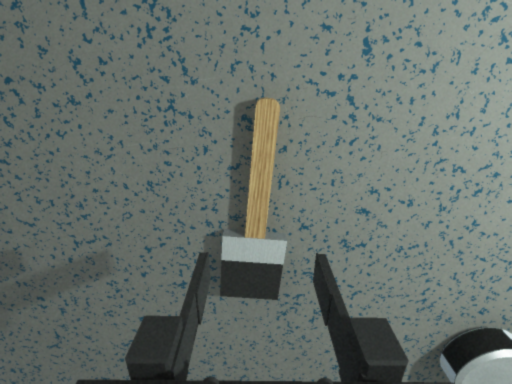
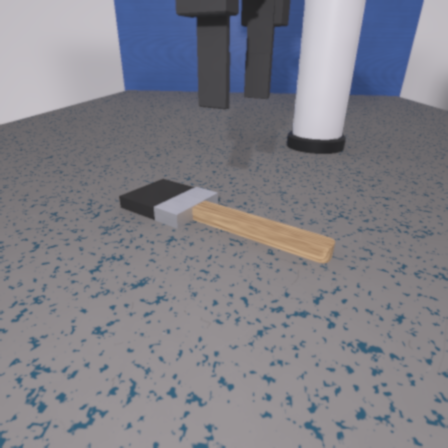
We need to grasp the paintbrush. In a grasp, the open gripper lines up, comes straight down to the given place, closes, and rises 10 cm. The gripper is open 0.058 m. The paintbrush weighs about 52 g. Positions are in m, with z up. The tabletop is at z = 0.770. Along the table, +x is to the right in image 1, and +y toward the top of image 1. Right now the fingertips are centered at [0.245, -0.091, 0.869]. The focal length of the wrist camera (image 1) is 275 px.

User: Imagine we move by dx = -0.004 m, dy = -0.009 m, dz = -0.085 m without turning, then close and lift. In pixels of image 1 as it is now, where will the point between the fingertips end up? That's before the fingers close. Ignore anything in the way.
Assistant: [255, 211]

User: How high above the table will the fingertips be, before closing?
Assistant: 0.015 m

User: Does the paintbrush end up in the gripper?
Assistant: No.

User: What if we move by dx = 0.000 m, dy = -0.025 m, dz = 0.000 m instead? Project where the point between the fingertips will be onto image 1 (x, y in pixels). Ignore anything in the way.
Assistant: [261, 301]

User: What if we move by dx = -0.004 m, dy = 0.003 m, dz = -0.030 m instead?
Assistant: [255, 233]
